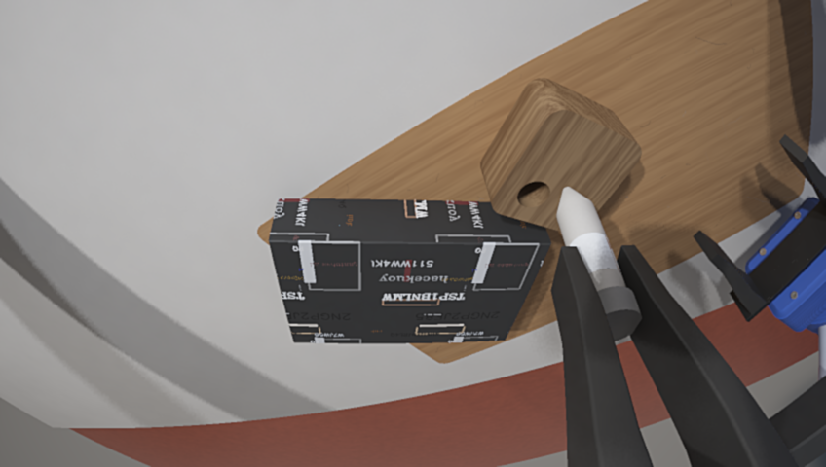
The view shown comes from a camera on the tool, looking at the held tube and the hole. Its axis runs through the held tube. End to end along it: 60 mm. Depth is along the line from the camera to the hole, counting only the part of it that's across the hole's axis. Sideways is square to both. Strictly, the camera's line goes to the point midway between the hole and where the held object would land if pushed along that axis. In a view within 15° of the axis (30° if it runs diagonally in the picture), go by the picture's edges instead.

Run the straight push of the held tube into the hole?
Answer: No. Tilt the held tube's rear end 3 degrees to the right and 4 degrees away from the viewer, pivoting on its leading end. Move the held tube 12.9 mm to the left and 15.4 mm away from the viewer. Then guide it straight in.
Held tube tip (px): (567, 190)
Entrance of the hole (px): (533, 194)
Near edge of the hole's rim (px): (528, 183)
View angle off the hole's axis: 45 degrees
